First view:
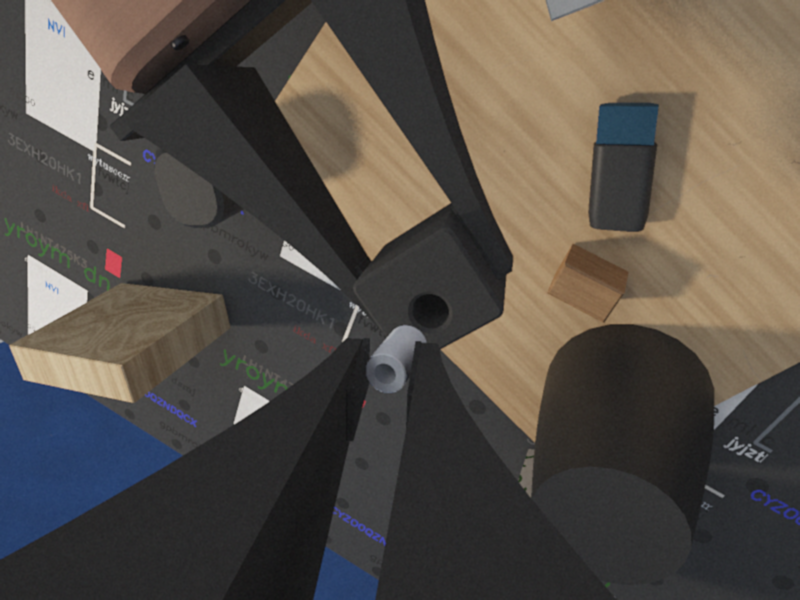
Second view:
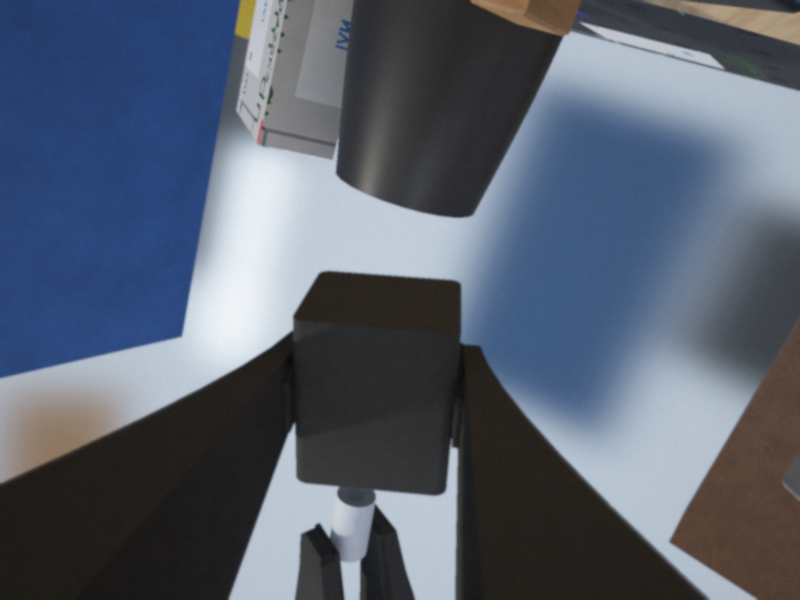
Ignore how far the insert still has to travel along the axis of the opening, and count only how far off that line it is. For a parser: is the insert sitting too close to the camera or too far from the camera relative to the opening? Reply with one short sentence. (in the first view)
It is too far from the camera.
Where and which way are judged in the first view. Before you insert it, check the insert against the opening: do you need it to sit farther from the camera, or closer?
Closer
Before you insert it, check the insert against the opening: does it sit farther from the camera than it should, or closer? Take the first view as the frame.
Farther
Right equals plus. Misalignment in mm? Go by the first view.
-2.4 mm
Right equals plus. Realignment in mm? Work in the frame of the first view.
2.4 mm
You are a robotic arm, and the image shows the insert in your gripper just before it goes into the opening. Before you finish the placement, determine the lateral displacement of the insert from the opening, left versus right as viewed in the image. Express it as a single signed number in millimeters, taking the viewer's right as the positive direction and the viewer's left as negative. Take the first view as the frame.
-2.4 mm
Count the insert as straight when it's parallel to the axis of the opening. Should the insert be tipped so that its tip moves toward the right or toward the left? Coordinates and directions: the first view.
Its tip should move toward the left.
